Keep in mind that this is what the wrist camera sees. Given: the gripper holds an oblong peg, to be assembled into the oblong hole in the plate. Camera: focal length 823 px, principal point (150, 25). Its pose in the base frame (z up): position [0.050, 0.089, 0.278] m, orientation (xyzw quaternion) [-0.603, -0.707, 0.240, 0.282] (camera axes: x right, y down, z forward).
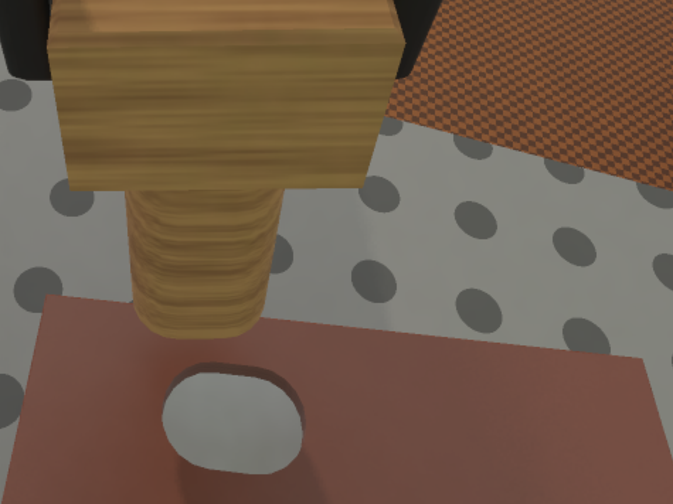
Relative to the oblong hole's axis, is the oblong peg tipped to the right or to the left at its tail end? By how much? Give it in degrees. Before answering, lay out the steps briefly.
Tip at (198, 294)
50 mm back along its center line: (206, 122)
If it were straight, that would be at (212, 124)
The difference has a component of 6.4 px to the left
At about 7.44 px/mm, that's 6.4 / 7.44 = 0.9 mm
Its tail end leans asin(0.9 / 50) = 1° that way, so its tip points to the right
So: Left, 1°
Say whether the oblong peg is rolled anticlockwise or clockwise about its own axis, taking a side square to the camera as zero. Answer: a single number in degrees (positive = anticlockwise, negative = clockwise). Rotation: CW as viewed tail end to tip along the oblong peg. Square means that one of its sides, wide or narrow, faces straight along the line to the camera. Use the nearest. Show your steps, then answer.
Across its tip, its midline runs from (133, 295) to (263, 293)
Square to the camera, that would run from (133, 289) to (264, 299)
So it's rolled about 5° anticlockwise
So: 5
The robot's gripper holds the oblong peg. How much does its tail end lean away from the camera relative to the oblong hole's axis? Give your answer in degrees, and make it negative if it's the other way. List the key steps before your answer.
If it were straight, the oblong peg would be seen about 26° from end-on
It's seen about 26° from end-on
Its tail end leans 26 - 26 = 0°
So: 0
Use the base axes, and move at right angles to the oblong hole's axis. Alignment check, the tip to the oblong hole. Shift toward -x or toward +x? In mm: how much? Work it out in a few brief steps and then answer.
Move to the right ≈ 9.1 mm, along [0.07, 0.99, 0.11]
Move further from the camera ≈ -12.8 mm, along [-1.00, 0.07, 0.01]
x: 9.1 × 0.07 + -12.8 × -1.0 = 13.4 mm
So: +x, 13.4 mm
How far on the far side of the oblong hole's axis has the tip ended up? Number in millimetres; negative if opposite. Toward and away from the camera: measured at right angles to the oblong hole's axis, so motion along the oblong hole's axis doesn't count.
12.8
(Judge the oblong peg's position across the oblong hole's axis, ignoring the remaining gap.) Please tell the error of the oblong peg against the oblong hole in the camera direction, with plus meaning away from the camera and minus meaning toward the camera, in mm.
+12.8 mm
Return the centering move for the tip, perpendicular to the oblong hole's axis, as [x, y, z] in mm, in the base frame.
[13.4, 8.1, 0.9]
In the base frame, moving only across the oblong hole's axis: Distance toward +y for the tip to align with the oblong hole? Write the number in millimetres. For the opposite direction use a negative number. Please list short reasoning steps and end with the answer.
Move to the right ≈ 9.1 mm, along [0.07, 0.99, 0.11]
Move further from the camera ≈ -12.8 mm, along [-1.00, 0.07, 0.01]
y: 9.1 × 0.99 + -12.8 × 0.07 = 8.1 mm
So: 8.1
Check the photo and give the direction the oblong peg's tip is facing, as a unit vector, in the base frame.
[0.00, 0.13, -0.99]
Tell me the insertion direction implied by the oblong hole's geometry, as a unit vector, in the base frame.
[0.00, 0.11, -0.99]
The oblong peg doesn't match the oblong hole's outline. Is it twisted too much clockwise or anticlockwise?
anticlockwise
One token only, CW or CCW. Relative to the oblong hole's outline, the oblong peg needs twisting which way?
CW
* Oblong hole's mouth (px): (233, 415)
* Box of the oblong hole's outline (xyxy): [162, 362, 305, 474]
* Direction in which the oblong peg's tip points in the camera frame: [0.02, 0.70, 0.72]
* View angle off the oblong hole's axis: 19°
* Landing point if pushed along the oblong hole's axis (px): (194, 338)
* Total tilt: 1°
